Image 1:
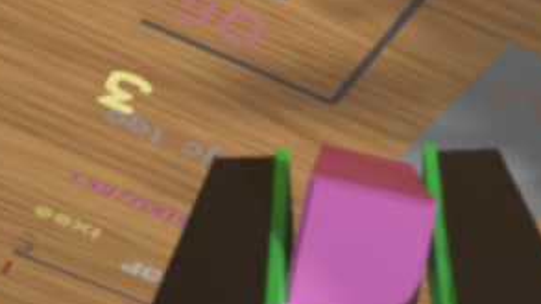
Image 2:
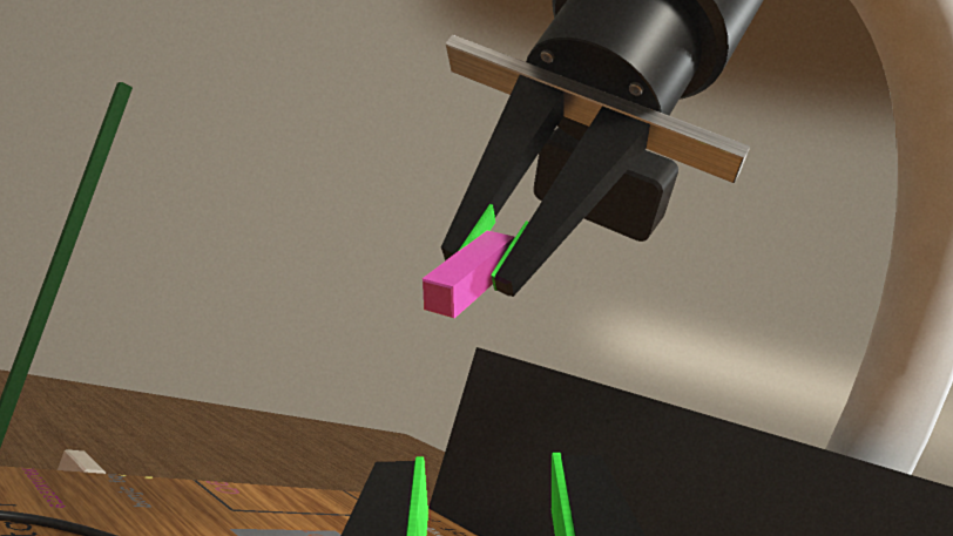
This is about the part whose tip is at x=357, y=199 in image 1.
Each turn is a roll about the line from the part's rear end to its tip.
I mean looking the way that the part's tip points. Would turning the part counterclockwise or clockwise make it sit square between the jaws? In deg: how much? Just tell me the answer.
counterclockwise, 14°
